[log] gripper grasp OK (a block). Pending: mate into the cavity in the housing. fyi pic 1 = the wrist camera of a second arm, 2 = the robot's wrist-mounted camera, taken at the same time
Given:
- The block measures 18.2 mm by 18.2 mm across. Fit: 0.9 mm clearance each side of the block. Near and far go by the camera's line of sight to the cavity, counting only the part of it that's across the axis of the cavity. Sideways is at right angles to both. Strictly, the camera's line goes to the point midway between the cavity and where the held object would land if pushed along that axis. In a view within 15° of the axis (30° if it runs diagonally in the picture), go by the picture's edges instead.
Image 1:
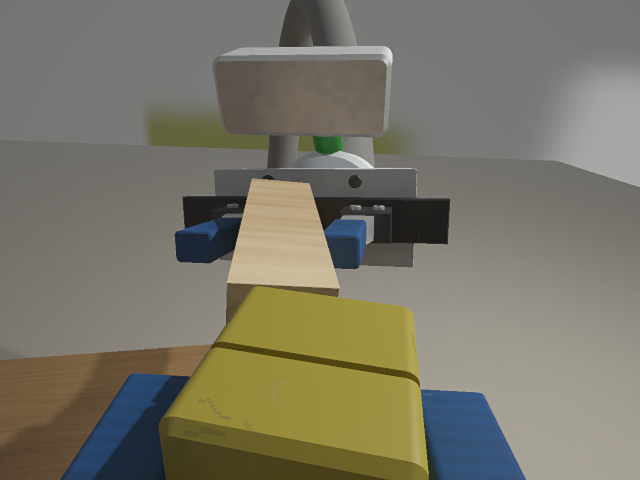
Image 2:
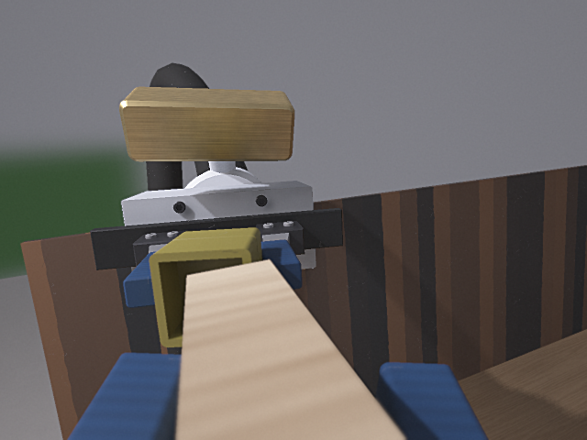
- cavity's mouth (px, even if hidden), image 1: (323, 363)
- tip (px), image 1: (280, 332)
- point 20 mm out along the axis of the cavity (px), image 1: (339, 297)
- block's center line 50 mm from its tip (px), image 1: (279, 226)
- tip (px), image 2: (235, 305)
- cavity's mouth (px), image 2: (204, 299)
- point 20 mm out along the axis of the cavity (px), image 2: (177, 342)
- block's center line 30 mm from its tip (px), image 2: (257, 385)
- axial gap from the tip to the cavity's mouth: 5.5 mm
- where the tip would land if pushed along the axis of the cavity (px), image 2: (239, 295)
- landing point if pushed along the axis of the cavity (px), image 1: (271, 352)
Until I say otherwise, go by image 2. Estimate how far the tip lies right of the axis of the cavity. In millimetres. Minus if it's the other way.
7.1
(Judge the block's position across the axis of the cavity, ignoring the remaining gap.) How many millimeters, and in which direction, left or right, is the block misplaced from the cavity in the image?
7.1 mm, right
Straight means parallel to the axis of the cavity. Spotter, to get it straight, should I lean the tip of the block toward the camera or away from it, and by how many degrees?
Toward the camera, 8°
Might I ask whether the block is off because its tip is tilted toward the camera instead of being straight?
No
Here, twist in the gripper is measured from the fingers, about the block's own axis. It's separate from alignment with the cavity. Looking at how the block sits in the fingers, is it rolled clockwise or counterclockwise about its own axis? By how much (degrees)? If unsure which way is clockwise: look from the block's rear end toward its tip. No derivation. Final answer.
counterclockwise, 9 degrees
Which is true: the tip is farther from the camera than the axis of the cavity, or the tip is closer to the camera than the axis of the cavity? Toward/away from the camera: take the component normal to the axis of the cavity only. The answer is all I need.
closer
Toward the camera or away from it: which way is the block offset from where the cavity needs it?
Toward
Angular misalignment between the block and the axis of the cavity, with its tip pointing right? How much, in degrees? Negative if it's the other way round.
-13
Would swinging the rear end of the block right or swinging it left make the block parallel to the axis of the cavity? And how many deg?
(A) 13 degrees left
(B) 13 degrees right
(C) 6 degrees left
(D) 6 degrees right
A
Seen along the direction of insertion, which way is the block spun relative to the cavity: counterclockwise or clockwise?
It's spun counterclockwise.
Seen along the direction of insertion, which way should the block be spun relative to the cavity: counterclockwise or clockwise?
It should be spun clockwise.
